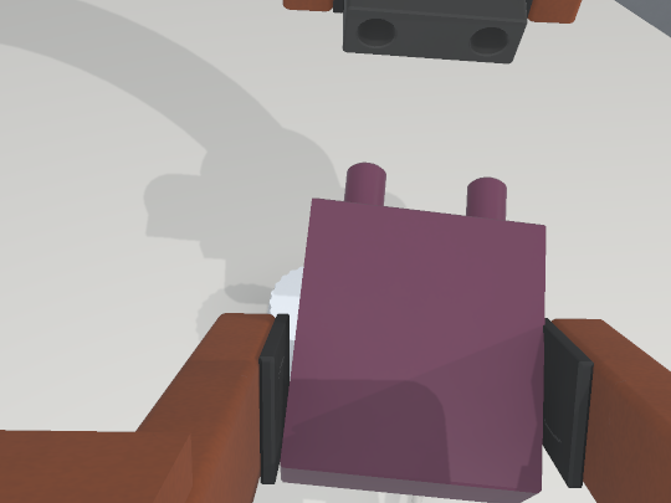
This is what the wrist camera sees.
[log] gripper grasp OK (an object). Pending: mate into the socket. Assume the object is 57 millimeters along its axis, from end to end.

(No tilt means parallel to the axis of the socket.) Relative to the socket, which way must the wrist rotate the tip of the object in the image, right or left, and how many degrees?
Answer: Left, 5 degrees
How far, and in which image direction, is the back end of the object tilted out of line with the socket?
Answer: 5° to the left
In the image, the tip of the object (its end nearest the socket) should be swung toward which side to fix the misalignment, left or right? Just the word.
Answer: left
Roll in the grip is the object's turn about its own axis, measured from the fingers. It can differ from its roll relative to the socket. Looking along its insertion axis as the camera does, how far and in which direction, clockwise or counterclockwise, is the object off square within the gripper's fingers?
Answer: It's 4° clockwise off square in the fingers.
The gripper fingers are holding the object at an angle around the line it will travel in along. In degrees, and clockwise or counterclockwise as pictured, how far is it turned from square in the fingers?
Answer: 4 degrees, clockwise
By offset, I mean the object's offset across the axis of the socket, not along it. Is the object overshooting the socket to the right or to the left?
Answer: left
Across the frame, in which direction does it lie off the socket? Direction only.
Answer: left
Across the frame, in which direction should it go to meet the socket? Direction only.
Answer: right
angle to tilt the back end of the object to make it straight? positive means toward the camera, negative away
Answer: +2°
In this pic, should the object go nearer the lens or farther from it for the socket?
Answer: Nearer
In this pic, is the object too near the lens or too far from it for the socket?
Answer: Too far
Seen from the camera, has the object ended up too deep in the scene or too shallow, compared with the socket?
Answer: Too deep
